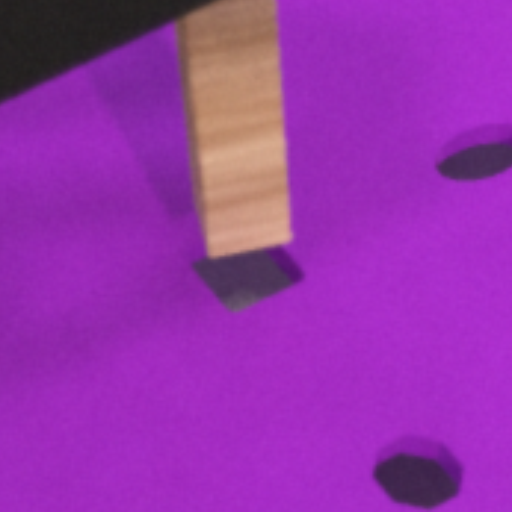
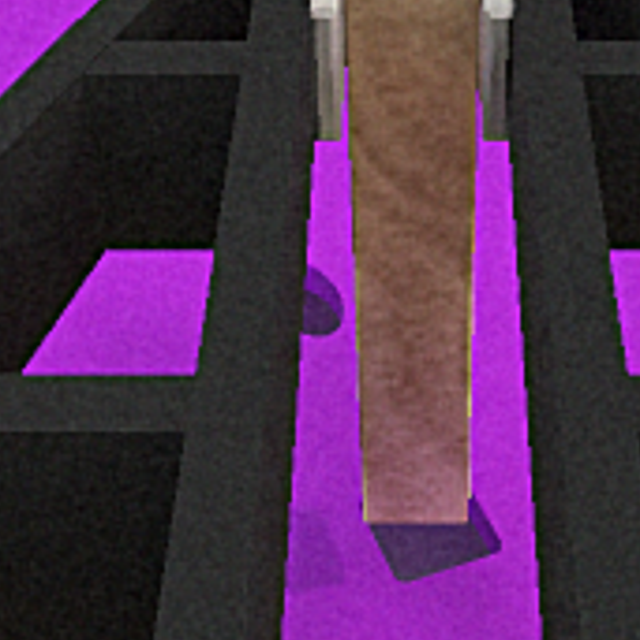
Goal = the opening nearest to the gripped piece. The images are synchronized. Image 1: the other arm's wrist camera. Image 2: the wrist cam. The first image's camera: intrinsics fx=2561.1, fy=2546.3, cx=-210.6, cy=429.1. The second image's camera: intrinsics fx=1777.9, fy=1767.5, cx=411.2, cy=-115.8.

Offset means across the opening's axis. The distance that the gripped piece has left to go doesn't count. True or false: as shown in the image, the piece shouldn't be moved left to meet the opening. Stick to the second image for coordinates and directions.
True

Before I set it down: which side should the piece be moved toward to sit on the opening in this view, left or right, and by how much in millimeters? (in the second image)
Right, 1.1 millimeters

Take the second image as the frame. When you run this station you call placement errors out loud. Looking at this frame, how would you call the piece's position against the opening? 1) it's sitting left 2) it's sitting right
1

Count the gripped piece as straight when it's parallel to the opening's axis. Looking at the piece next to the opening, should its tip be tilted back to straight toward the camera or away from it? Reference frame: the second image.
Its tip should be tilted back toward the camera.

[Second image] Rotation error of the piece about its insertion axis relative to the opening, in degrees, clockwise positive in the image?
+23
